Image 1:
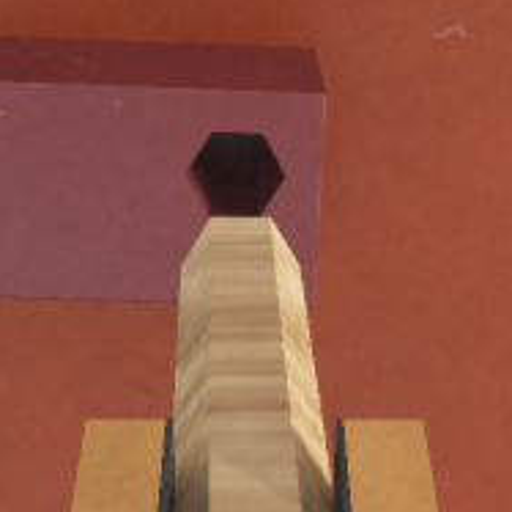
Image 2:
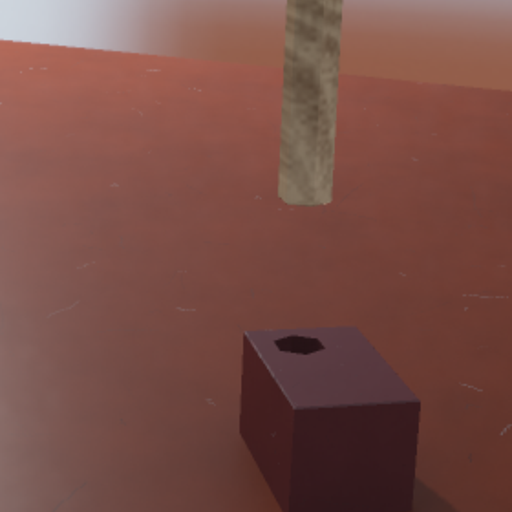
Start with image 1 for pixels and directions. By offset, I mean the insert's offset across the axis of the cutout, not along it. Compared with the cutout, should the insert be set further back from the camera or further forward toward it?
Further back

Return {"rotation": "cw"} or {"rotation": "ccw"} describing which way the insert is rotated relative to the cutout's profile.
{"rotation": "ccw"}

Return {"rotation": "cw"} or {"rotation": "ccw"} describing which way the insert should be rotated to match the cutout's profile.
{"rotation": "cw"}
